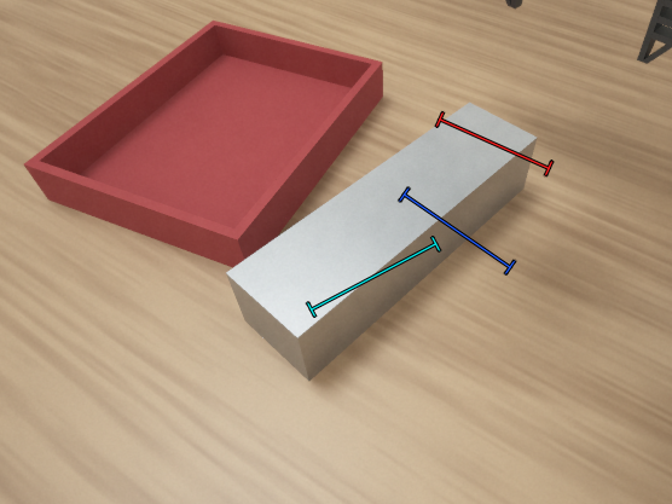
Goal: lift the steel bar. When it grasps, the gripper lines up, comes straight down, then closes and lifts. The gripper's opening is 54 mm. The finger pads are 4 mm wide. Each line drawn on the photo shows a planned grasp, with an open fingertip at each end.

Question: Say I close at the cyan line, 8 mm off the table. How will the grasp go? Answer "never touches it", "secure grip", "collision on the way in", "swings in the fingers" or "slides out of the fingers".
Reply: collision on the way in
